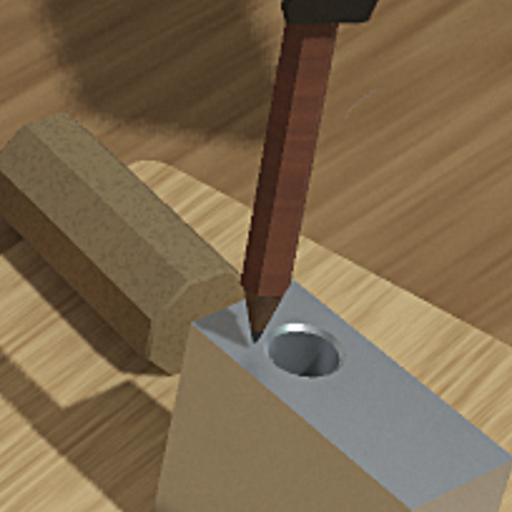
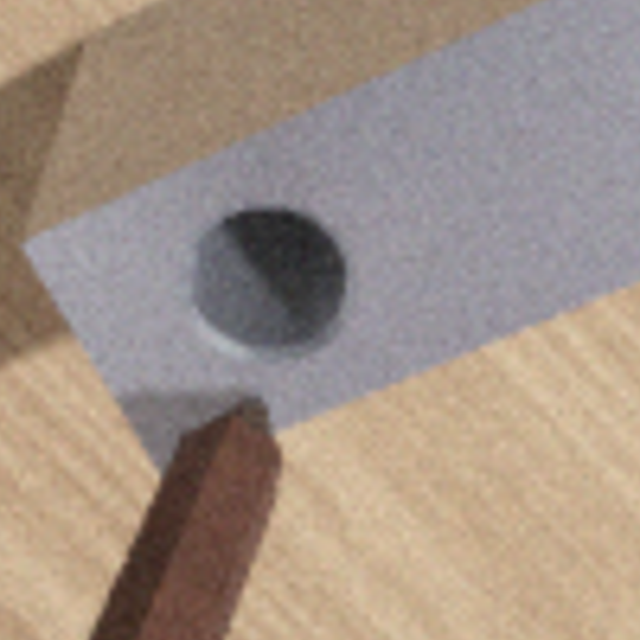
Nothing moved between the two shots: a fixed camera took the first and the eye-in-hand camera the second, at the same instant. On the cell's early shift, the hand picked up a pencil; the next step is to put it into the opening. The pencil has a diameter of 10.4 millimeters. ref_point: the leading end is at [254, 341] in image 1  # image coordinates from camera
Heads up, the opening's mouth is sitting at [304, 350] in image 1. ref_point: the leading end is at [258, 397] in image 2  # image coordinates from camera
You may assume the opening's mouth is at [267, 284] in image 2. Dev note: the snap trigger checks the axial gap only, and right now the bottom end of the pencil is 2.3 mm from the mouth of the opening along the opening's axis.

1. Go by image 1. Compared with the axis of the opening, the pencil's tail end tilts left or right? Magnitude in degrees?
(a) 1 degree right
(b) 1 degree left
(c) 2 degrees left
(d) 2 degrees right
c
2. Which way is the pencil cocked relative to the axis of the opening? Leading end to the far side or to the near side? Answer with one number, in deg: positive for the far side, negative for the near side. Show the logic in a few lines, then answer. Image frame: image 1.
If it were straight, the pencil would be seen about 51° from end-on
It's seen about 59° from end-on
Its tail end leans 59 - 51 = 8° to the far side, so its leading end points to the near side
So: -8
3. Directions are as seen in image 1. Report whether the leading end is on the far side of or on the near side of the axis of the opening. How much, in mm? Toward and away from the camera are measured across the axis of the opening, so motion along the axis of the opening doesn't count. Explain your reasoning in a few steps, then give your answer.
Image 1: leading end at [254, 341], opening at [304, 350]
Image 2: leading end at [258, 397], opening at [267, 284]
Let g be the gap along the axis, d the offset away from image 1's camera, and s the offset to the right in image 1
s ≈ -10.1 mm
In image 1 it looks -0.5 mm out along the axis: 0.78 g + 0.62 d + 0.01 s = -0.5
In image 2 it looks 0.5 mm across the axis (right is positive): -0.96 d + 0.29 s = 0.5
Solving: g = 2.3 mm, d = -3.6 mm
So: near side, 3.6 mm
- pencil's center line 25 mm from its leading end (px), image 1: [274, 235]
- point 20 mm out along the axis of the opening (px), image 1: [322, 273]
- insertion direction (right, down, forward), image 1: [-0.06, 0.73, 0.69]
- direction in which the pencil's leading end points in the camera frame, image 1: [-0.06, 0.81, 0.58]
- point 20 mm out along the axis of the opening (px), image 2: [254, 384]
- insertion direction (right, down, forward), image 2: [0.14, -0.49, 0.86]
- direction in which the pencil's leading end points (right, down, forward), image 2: [0.27, -0.47, 0.84]
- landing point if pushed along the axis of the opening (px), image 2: [260, 385]
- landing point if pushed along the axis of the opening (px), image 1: [252, 350]
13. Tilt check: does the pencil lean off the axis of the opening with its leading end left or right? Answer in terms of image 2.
right
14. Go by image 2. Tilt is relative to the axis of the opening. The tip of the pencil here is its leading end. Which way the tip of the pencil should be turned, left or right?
It should be turned to the left.
